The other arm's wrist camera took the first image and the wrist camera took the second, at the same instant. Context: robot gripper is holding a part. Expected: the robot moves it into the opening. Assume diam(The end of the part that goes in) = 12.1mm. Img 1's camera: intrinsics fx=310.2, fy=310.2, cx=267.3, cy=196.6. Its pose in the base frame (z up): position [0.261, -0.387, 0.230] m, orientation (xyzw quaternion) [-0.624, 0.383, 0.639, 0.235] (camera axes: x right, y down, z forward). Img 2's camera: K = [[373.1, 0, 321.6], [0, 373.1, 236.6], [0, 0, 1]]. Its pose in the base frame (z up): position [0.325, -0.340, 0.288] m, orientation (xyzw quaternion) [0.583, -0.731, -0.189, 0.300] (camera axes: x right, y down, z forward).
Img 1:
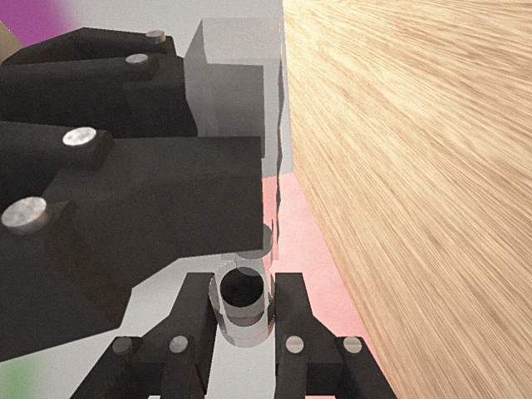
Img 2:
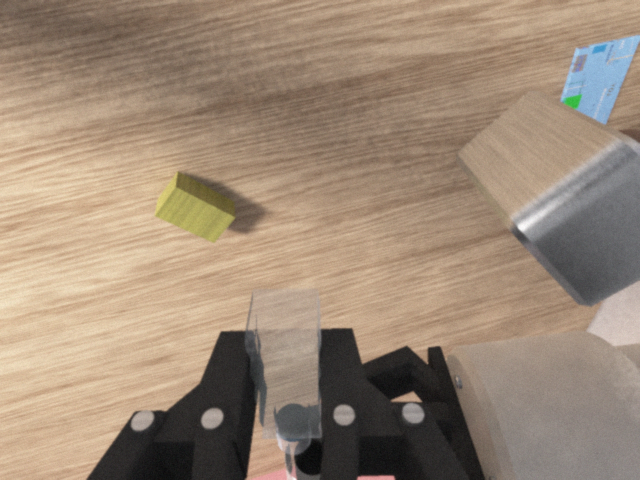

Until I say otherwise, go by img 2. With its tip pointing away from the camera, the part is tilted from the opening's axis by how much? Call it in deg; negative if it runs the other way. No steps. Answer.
0
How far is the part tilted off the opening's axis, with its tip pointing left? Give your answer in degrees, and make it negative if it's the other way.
1
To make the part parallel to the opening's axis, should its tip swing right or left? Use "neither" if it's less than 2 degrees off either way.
neither
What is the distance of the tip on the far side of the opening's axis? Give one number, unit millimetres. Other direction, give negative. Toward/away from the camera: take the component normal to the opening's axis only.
4.3
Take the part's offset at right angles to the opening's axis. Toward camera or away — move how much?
4.3 mm toward the camera.
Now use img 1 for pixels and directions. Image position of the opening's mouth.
[241, 286]
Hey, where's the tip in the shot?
[253, 259]
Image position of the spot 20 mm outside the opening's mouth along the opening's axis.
[236, 249]
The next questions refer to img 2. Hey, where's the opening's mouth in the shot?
[313, 454]
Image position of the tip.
[294, 437]
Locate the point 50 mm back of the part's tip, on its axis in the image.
[286, 347]
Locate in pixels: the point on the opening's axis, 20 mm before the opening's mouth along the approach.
[311, 425]
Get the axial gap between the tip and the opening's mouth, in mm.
4.8 mm
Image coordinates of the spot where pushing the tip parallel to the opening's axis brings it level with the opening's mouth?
[295, 444]
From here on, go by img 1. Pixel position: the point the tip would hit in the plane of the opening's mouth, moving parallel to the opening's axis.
[254, 267]
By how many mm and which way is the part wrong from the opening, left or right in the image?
4.6 mm right
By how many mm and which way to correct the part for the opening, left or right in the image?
4.6 mm left
